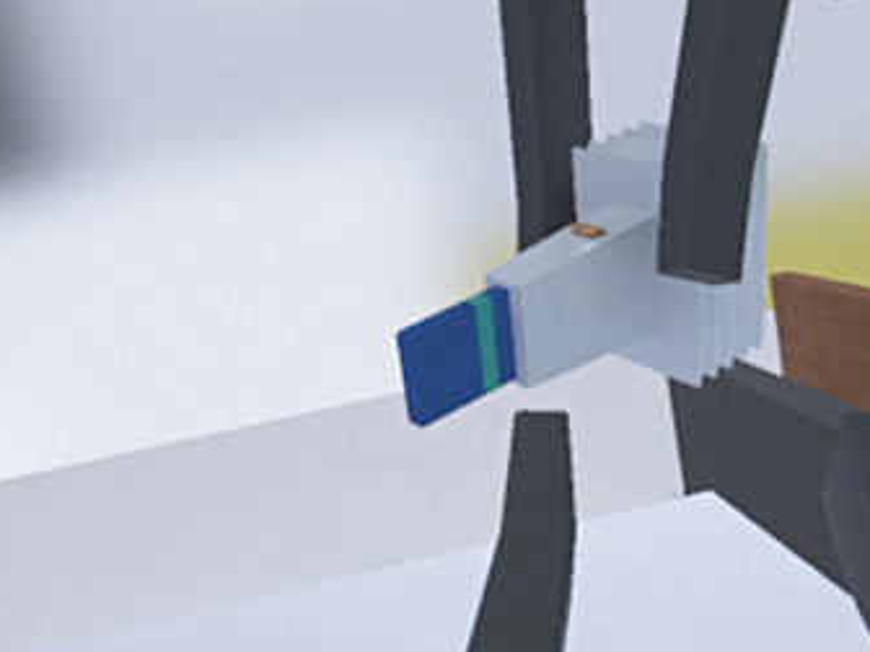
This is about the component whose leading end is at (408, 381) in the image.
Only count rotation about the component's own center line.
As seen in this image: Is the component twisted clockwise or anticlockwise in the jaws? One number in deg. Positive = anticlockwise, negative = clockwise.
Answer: -21

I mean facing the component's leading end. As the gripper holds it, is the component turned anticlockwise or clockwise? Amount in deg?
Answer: clockwise, 21 degrees
